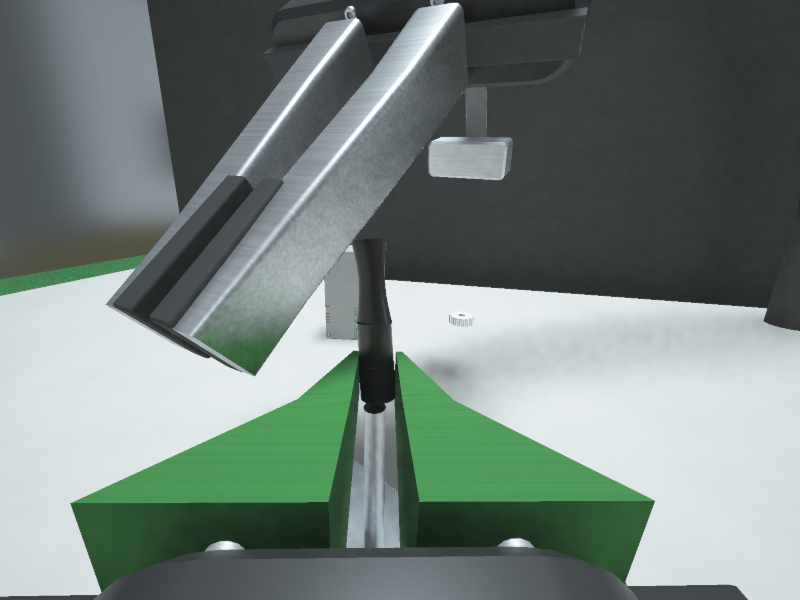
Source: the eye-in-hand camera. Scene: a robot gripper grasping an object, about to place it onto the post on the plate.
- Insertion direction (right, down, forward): [-0.02, 0.96, 0.28]
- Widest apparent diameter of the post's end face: 22 px
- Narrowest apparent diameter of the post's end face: 13 px
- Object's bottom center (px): x=378, y=397
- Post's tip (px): x=374, y=407
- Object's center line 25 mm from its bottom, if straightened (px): x=379, y=325
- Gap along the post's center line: 0.33 cm
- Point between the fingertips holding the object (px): x=377, y=370
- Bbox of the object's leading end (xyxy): [360, 390, 396, 405]
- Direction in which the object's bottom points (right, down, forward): [0.05, 0.99, 0.12]
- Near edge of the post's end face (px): x=374, y=413
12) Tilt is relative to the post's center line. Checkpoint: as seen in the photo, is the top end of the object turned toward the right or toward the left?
left
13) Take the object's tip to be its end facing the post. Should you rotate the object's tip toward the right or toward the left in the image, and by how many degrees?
Toward the left, 4°
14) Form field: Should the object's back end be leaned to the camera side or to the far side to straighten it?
The back end should be leaned 10° to the camera side.
